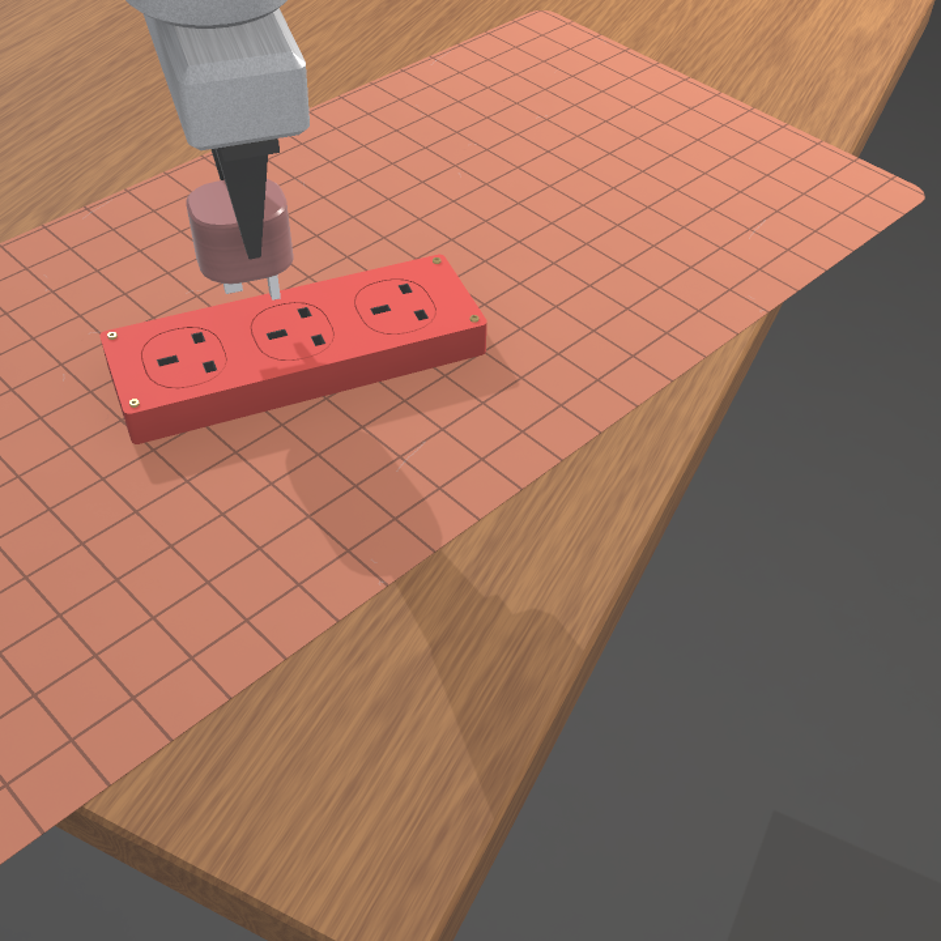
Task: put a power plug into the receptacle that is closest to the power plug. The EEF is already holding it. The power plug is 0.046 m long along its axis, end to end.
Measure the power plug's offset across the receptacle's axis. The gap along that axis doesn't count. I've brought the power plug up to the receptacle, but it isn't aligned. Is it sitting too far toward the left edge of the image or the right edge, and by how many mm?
The left edge, 17.2 mm
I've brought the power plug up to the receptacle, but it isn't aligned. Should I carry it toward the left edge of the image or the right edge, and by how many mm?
The right edge, 17.2 mm
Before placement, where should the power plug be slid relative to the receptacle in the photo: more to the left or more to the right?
It should be slid more to the right.
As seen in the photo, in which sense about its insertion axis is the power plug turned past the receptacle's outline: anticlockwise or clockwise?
clockwise
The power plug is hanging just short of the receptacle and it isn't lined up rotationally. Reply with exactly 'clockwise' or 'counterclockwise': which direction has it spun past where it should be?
clockwise
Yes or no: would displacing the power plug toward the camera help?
Yes
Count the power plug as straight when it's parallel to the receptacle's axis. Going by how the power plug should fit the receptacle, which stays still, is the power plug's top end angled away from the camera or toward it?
The top end is angled 4 degrees away from the camera.
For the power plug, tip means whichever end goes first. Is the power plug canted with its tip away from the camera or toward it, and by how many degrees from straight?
Tip toward the camera, 4°
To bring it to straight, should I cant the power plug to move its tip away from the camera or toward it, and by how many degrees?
Tip away from the camera, 4°
